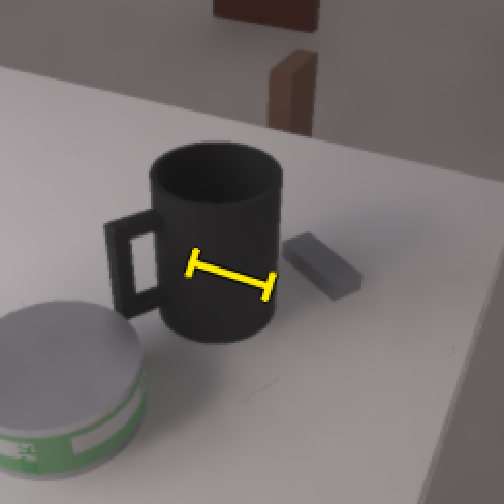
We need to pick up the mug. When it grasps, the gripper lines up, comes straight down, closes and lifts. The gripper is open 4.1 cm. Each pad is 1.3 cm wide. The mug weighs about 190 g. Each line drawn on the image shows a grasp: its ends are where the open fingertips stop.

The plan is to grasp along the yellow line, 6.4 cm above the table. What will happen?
The fingers miss it, and close on air.
